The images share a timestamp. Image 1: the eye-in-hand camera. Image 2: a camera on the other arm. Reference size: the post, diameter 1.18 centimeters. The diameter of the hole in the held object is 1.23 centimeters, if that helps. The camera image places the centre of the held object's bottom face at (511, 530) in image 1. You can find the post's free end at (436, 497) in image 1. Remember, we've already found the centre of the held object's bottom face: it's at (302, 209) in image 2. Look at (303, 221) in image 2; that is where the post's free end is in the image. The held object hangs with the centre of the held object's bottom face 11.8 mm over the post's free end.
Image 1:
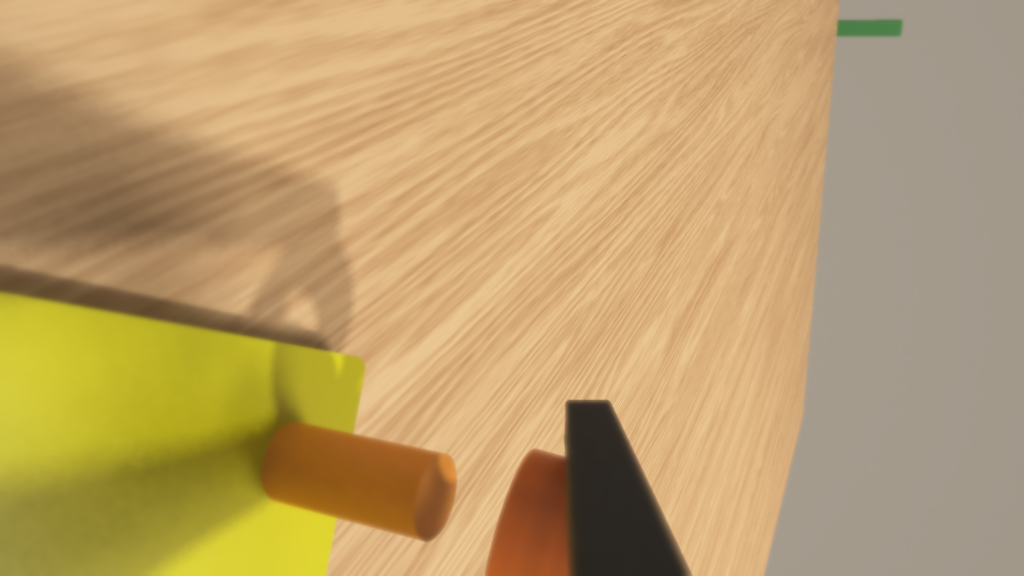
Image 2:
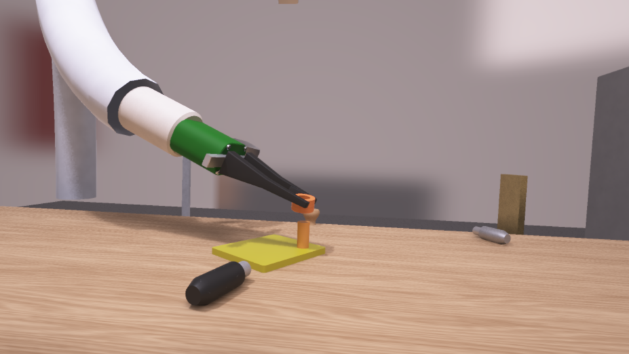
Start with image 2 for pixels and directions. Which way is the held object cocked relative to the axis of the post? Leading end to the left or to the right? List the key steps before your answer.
Leading end at (302, 209)
10 mm back along its center line: (303, 199)
If it were straight, that would be at (302, 199)
The difference has a component of 0.8 px to the right
At about 1.05 px/mm, that's 0.8 / 1.05 = 0.8 mm
Its back end leans asin(0.8 / 10) = 5° that way, so its leading end points to the left
=> left
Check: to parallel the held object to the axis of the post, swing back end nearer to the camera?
no
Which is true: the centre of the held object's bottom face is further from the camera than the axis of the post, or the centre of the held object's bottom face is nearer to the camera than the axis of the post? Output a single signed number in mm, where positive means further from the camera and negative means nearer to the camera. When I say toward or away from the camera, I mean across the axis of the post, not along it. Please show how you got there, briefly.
Image 2: leading end at (302, 209), post at (303, 221)
Image 1: leading end at (511, 530), post at (436, 497)
Let g be the gap along the axis, d the offset away from image 2's camera, and s the offset to the right in image 2
s ≈ -1.7 mm
In image 2 it looks 11.4 mm out along the axis: 0.98 g + 0.19 d = 11.4
In image 1 it looks 1.8 mm across the axis (down is positive): -0.64 d - 0.77 s = 1.8
Solving: g = 11.8 mm, d = -0.8 mm
=> -0.8
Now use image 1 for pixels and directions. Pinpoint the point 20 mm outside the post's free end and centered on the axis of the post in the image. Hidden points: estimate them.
(574, 530)
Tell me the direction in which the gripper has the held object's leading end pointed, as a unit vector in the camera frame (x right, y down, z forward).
[-0.94, -0.22, 0.24]
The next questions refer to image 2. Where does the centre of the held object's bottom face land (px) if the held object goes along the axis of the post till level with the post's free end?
(302, 221)
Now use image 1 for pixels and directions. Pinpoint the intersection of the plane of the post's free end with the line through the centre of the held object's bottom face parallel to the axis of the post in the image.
(431, 510)
